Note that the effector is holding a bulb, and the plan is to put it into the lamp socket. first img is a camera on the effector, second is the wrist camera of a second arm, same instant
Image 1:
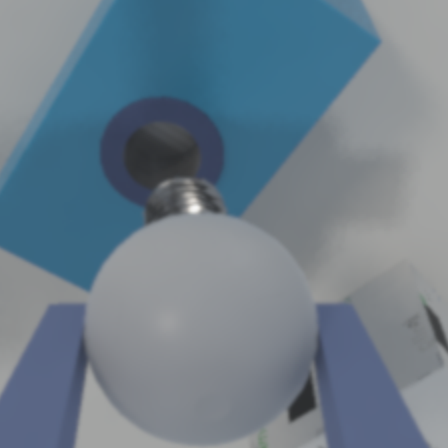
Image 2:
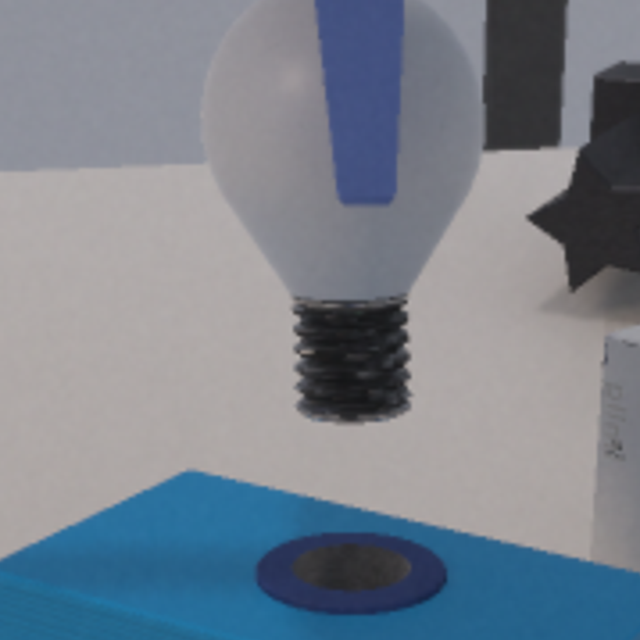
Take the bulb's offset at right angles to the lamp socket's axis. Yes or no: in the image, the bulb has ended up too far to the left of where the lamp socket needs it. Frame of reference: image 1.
No

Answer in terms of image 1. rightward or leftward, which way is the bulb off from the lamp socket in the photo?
rightward

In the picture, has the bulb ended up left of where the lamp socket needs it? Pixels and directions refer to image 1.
No

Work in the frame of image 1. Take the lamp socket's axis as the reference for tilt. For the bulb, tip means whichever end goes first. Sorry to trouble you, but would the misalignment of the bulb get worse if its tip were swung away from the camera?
Yes

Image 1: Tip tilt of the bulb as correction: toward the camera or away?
As correction, the tip should be tilted 2° toward the camera.

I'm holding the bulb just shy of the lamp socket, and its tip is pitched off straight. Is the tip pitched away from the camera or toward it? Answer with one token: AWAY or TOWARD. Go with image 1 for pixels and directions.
AWAY

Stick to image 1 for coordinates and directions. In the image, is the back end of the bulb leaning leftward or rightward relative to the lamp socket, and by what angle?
Rightward, 5°

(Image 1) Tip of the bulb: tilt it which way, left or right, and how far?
5° to the right
